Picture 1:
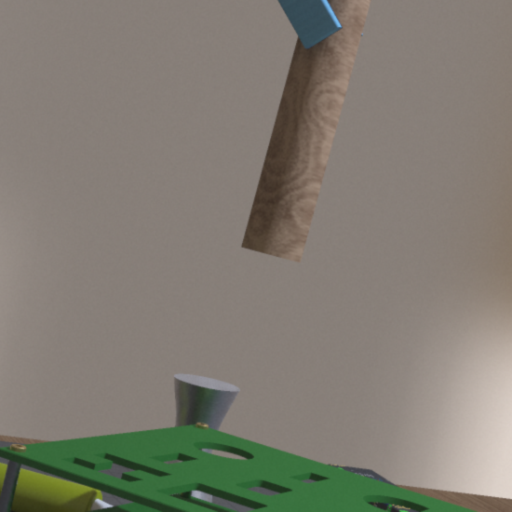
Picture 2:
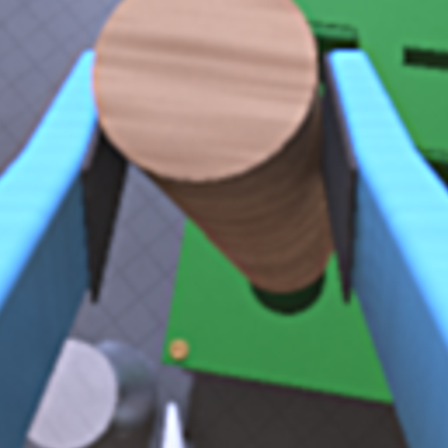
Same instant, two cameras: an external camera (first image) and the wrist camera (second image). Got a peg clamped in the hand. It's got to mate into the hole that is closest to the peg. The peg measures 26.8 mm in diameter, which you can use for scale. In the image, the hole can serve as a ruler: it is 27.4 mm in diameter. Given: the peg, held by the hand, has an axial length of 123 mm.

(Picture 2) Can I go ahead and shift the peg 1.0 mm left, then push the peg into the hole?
Not yet. That move goes the wrong way. Tilt the peg's back end 4° right, pivoting on its leading end. Shift the peg 1.0 mm right. Then guide it straight in.
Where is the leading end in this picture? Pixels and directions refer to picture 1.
(270, 254)
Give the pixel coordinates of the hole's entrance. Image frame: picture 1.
(223, 450)
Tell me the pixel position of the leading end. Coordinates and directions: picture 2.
(281, 236)
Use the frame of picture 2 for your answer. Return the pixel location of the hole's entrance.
(286, 274)
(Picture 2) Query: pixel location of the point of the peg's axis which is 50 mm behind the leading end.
(261, 195)
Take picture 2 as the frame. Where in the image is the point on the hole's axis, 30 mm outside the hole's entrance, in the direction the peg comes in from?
(286, 264)
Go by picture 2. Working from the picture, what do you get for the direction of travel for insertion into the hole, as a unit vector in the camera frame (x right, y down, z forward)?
[0.06, 0.34, 0.94]
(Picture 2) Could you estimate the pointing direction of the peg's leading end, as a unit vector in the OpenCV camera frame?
[0.12, 0.35, 0.93]
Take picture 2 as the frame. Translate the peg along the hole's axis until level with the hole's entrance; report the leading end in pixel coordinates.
(284, 274)
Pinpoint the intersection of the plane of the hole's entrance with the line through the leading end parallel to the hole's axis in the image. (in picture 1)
(224, 450)
